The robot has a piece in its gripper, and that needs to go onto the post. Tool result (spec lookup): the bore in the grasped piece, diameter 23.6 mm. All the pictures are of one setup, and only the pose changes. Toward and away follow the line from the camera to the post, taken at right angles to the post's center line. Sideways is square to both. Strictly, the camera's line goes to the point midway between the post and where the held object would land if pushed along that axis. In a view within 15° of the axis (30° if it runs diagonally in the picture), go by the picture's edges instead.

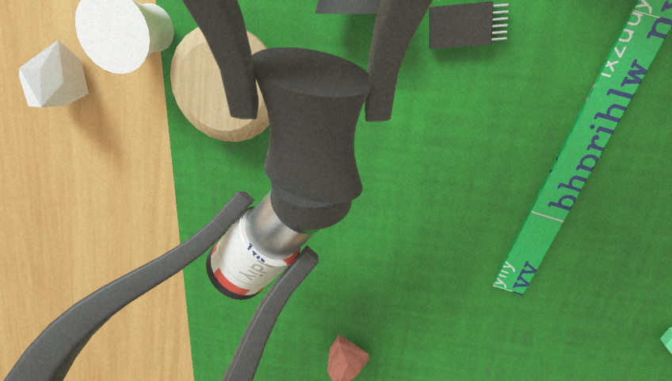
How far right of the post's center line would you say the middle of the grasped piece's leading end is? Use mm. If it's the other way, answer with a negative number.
1.8
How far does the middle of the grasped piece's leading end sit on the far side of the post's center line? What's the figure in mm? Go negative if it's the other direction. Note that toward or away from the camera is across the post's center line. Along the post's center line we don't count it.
-0.3
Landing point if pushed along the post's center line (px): [301, 210]
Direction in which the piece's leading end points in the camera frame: [-0.02, 0.68, 0.74]

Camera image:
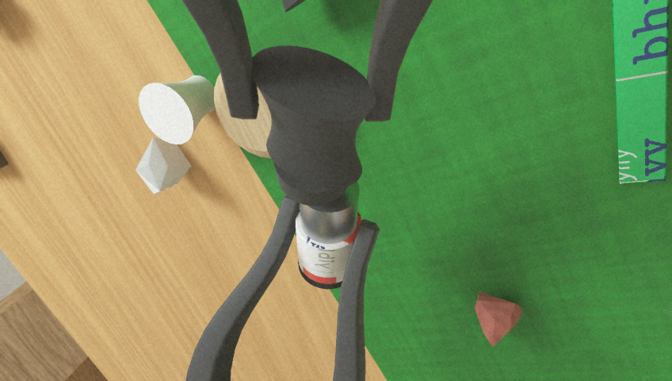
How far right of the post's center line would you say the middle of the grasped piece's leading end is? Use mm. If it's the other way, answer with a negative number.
-5.7
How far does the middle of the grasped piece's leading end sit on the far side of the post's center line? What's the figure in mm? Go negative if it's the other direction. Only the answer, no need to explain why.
1.7
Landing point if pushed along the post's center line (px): [314, 185]
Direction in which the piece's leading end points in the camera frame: [-0.03, 0.41, 0.91]

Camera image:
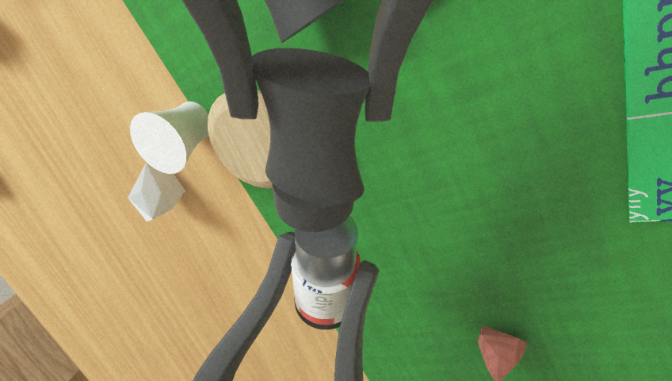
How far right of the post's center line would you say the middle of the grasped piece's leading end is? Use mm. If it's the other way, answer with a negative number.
-4.2
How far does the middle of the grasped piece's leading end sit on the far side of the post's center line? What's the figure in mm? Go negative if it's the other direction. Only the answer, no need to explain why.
5.1
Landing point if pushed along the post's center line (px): [315, 220]
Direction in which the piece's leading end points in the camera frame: [-0.01, 0.70, 0.71]

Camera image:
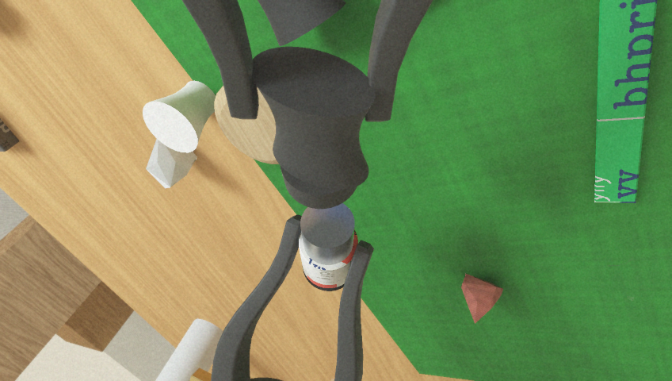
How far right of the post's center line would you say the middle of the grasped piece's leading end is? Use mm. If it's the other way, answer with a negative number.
-1.3
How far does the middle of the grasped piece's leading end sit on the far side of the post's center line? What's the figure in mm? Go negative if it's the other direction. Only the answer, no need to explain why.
5.1
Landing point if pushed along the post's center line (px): [323, 212]
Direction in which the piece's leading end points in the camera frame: [0.03, 0.45, 0.89]

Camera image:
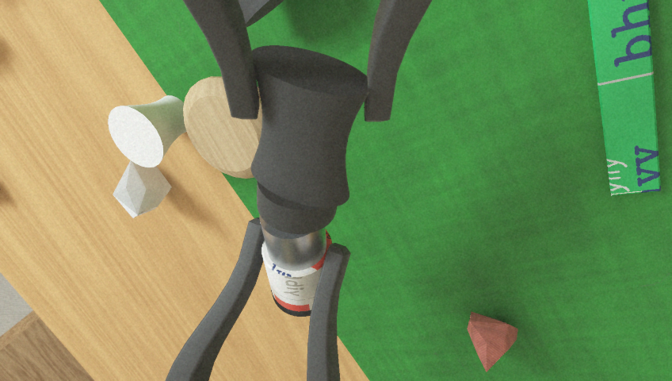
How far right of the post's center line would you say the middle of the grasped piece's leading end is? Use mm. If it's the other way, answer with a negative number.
2.4
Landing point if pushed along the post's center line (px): [298, 212]
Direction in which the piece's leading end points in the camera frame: [-0.13, 0.72, 0.68]

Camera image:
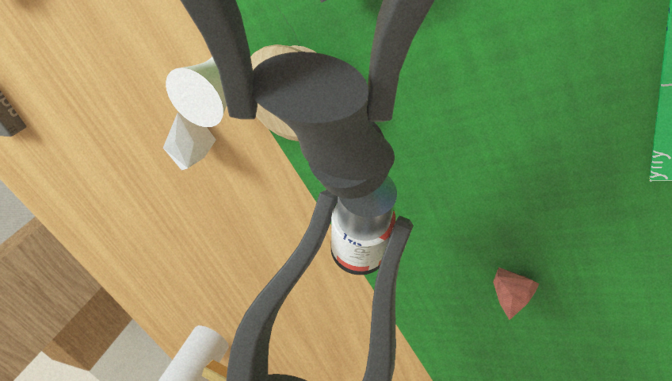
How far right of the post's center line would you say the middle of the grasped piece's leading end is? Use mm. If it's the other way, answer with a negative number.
-6.5
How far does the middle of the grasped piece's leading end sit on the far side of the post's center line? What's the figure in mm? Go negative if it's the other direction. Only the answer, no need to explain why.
2.8
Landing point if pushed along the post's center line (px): [352, 183]
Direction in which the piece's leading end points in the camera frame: [0.28, 0.33, 0.90]
